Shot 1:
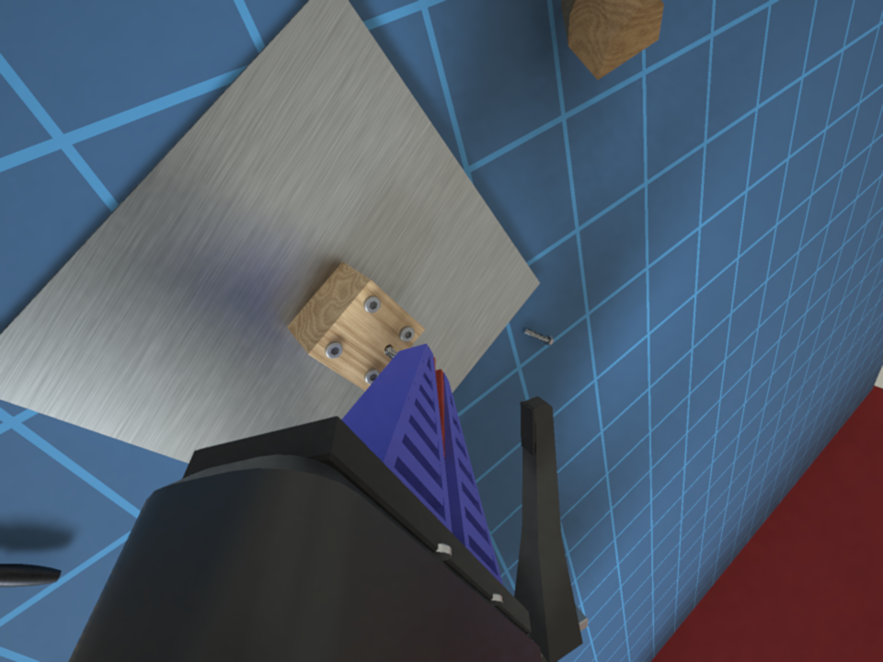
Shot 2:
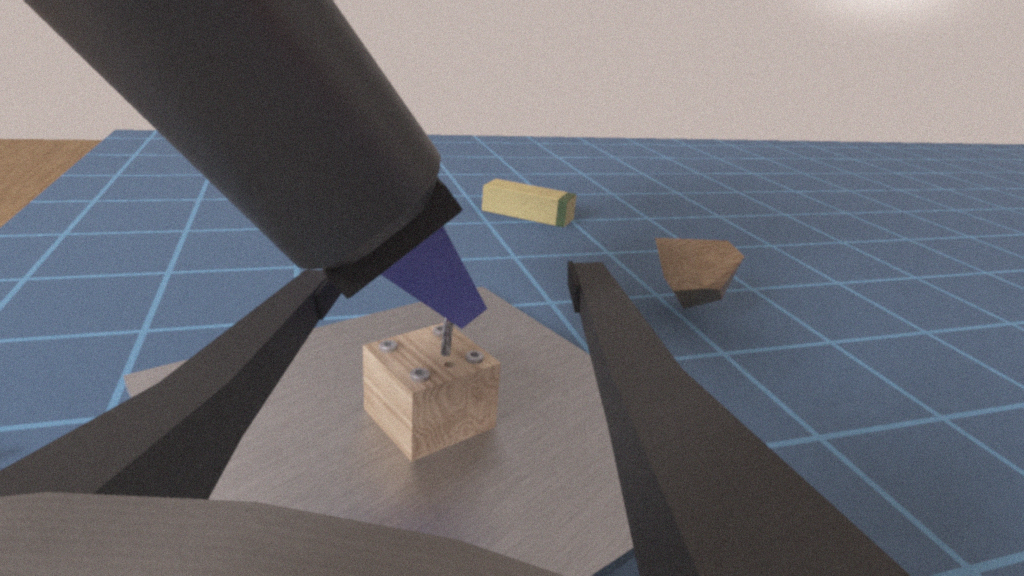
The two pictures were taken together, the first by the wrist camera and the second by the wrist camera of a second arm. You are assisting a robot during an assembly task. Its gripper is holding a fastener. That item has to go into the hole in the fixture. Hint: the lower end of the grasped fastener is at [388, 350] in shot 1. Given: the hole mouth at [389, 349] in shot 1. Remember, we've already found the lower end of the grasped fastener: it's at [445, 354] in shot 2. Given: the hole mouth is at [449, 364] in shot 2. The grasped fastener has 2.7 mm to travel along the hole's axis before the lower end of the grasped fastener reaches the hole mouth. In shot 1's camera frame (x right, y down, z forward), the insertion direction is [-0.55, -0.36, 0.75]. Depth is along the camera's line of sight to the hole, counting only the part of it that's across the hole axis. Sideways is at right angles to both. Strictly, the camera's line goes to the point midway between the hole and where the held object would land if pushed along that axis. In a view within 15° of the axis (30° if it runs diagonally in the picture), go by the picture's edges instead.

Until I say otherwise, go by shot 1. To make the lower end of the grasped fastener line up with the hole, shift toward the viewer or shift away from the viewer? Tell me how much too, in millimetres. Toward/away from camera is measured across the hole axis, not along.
Away, 1.7 mm

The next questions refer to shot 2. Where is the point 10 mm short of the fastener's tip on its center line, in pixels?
[448, 324]

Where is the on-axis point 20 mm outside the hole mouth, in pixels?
[452, 301]

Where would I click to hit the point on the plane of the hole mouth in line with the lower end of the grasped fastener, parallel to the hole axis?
[444, 362]

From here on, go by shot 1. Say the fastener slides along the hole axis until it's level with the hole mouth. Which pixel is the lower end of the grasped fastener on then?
[384, 347]

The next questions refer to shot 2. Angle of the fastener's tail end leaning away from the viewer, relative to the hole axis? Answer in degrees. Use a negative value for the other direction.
-3
